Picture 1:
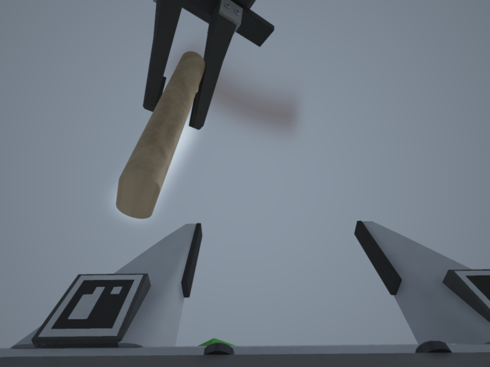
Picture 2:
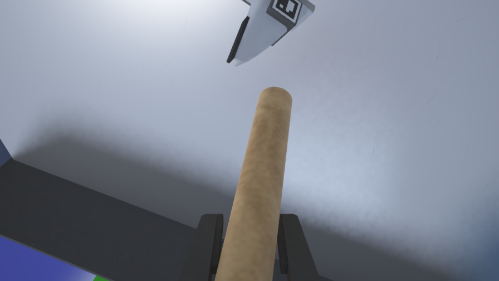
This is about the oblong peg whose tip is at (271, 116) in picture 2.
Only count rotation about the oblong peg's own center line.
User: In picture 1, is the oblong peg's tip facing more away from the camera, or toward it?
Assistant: toward

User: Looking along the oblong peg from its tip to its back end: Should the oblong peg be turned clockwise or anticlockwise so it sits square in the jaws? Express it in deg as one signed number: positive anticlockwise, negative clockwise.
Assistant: -8
